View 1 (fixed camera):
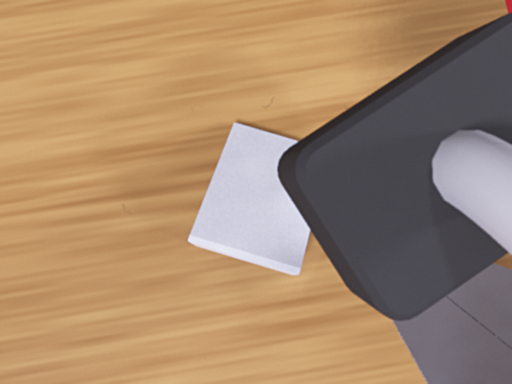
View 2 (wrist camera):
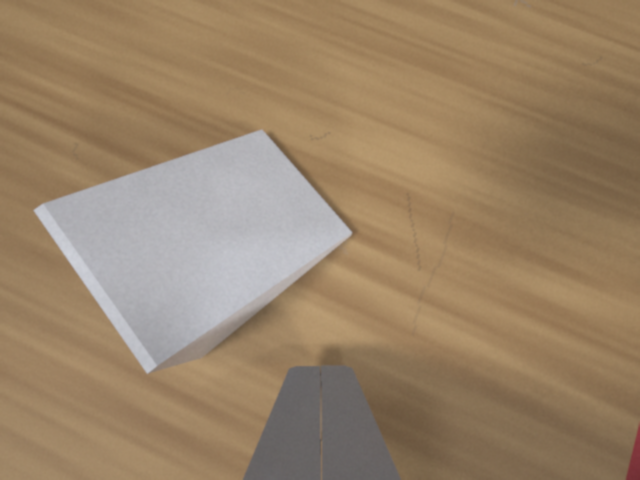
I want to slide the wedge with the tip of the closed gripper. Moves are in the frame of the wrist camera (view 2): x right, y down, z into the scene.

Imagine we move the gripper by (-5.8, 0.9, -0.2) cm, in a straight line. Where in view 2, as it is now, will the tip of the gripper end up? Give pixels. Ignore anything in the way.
(56, 420)

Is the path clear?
Yes
